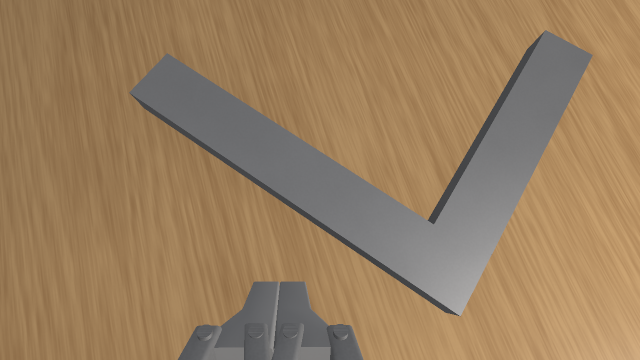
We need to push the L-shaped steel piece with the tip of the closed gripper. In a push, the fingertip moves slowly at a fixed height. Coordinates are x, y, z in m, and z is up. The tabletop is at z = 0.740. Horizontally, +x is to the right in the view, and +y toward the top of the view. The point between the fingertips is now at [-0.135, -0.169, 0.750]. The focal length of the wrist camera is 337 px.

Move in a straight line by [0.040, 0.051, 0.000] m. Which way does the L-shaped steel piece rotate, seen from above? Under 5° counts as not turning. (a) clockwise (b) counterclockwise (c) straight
c

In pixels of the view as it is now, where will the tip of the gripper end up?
[378, 173]

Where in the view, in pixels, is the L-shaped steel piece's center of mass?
[390, 160]
